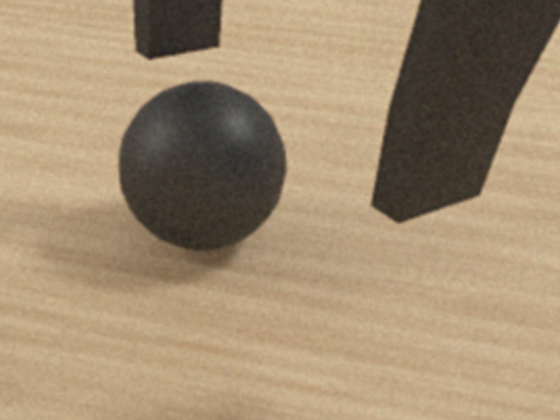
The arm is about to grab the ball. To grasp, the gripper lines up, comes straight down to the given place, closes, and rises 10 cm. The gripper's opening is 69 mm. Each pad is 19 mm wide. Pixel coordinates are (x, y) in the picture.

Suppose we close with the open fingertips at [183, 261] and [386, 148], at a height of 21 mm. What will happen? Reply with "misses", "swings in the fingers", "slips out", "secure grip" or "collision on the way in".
slips out
